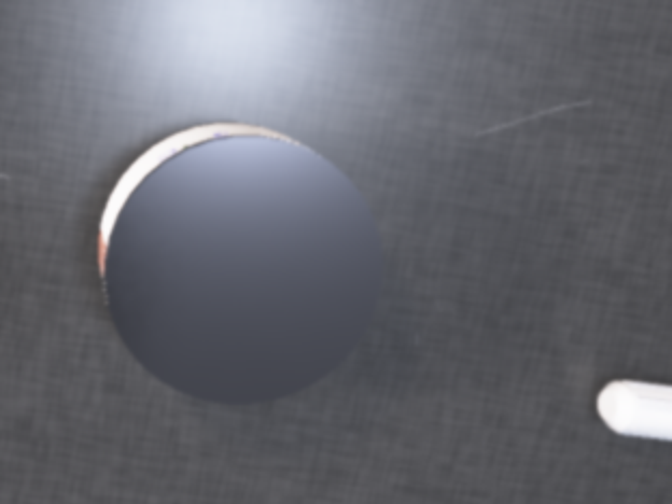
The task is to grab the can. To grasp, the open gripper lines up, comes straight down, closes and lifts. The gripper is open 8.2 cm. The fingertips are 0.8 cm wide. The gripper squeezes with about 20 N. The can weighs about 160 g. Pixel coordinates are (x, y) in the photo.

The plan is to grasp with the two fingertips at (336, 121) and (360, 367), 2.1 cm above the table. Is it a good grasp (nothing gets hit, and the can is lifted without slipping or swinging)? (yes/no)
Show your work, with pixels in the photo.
Way in: clear.
The fingers overlap it by 1.4 cm from their tips.
They meet a corner or a slope.
That's too steep for friction to hold.
Answer: no
